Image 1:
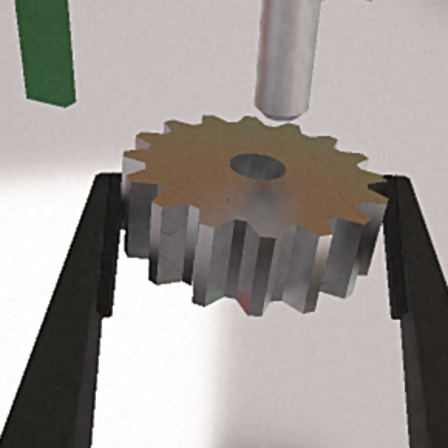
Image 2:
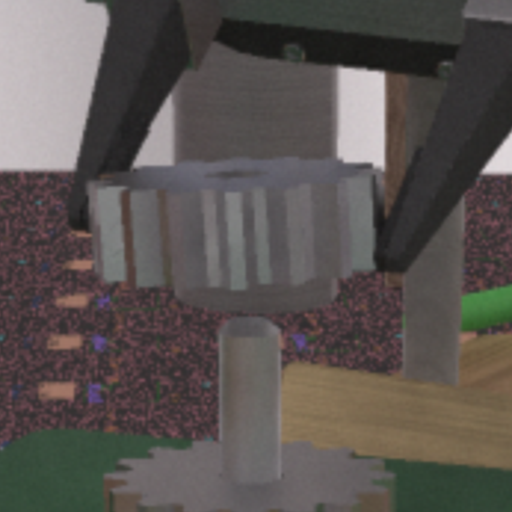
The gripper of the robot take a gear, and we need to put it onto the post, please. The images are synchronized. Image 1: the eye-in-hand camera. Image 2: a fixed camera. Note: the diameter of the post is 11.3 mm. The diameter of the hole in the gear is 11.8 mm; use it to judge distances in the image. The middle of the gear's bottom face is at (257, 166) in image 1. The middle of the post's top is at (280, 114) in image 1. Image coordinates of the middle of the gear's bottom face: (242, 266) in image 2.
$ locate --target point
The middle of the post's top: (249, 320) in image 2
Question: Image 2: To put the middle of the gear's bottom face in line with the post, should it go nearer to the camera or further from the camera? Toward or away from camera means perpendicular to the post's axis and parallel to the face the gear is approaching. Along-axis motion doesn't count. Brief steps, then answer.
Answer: Image 2: leading end at (242, 266), post at (249, 320)
Image 1: leading end at (257, 166), post at (280, 114)
Let g be the gap along the axis, d the offset away from image 2's camera, and s the offset to the right in image 2
s ≈ -1.1 mm
In image 2 it looks 9.9 mm out along the axis: 0.98 g + 0.21 d = 9.9
In image 1 it looks -3.6 mm across the axis (right is positive): -0.28 d + 0.96 s = -3.6
Solving: g = 8.2 mm, d = 9.1 mm
So: Nearer
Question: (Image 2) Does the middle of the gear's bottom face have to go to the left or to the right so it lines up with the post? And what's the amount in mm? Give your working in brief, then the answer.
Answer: Leading end at (242, 266), post at (249, 320)
Gap along the axis ≈ 8.2 mm
Pushed straight on, it lands at (242, 309)
Its miss has a component of 6.2 px to the left
Scale that way ≈ 5.48 px/mm
Offset = 6.2 / 5.48 = 1.1 mm
So: 1.1 mm right
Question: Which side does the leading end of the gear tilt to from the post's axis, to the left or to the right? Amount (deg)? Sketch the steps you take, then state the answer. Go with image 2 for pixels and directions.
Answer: Leading end at (242, 266)
10 mm back along its center line: (238, 212)
If it were straight, that would be at (241, 212)
The difference has a component of 2.9 px to the left
At about 5.5 px/mm, that's 2.9 / 5.5 = 0.5 mm
Its tail end leans asin(0.5 / 10) = 3° that way, so its leading end points to the right
So: 3° right
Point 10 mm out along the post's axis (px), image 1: (276, 157)
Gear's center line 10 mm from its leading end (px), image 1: (251, 208)
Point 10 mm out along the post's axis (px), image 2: (248, 266)
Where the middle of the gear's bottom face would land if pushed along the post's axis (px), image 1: (260, 129)
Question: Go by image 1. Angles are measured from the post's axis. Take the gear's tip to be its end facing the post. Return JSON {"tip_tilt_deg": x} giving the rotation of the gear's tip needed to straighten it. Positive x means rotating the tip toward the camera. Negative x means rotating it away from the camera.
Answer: {"tip_tilt_deg": 2}
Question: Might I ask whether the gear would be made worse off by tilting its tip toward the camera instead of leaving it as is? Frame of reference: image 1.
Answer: No
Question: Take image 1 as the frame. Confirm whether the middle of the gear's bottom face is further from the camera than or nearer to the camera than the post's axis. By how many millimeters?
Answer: 8.3 mm nearer
